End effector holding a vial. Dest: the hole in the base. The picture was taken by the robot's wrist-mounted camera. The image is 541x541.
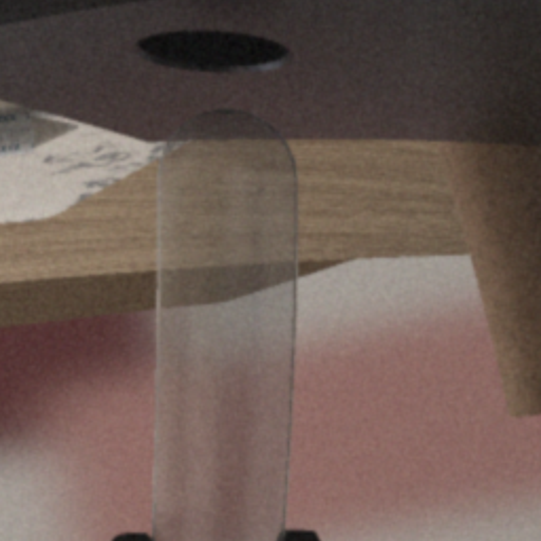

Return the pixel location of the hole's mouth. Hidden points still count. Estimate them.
(212, 53)
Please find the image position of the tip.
(227, 111)
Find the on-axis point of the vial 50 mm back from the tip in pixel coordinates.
(218, 533)
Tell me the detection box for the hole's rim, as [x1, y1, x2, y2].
[138, 31, 287, 71]
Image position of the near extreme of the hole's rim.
(212, 32)
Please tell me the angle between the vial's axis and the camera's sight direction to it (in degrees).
79.8°
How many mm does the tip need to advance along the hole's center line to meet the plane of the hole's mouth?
6.6 mm
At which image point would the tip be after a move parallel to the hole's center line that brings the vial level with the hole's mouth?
(228, 56)
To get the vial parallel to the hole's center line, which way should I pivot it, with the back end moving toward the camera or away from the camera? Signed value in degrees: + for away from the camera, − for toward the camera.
-1.2
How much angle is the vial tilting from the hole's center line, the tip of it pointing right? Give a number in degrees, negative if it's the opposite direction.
-2.6
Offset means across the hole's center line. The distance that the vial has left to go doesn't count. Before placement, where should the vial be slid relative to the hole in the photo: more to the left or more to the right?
It should be slid more to the left.
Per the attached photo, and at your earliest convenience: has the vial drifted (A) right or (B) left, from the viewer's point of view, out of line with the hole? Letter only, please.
A
